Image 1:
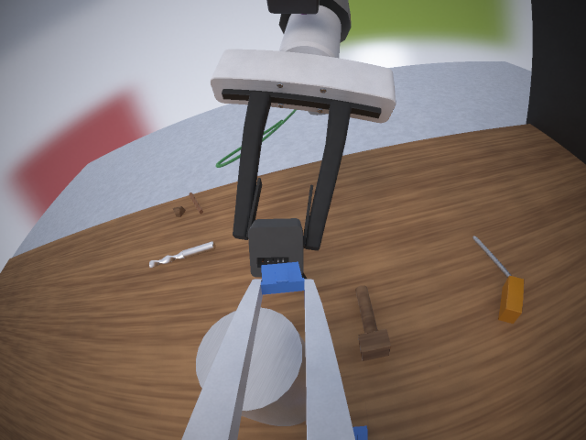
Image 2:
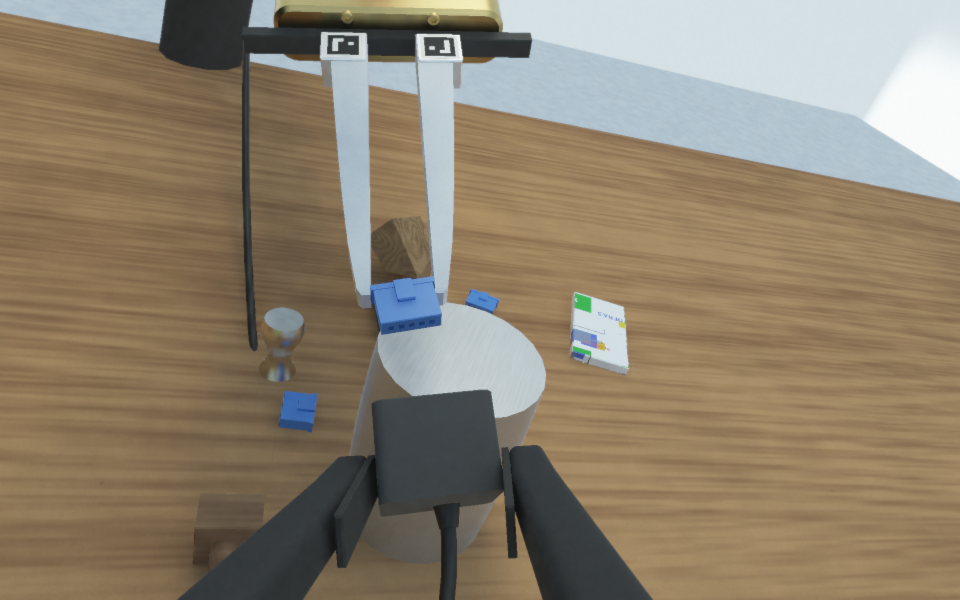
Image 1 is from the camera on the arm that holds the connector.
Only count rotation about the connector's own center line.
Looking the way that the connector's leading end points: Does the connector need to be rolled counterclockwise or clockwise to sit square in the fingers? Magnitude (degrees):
0 degrees
